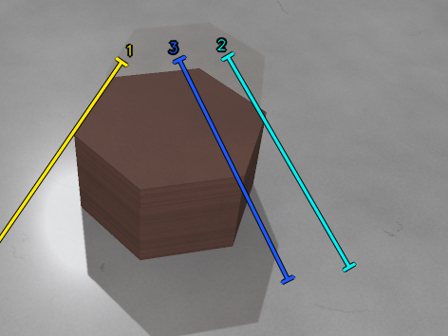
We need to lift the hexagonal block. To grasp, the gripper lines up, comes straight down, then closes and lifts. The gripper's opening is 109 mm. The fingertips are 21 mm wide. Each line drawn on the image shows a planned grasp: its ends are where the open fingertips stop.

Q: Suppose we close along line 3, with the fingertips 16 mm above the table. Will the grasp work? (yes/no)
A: yes
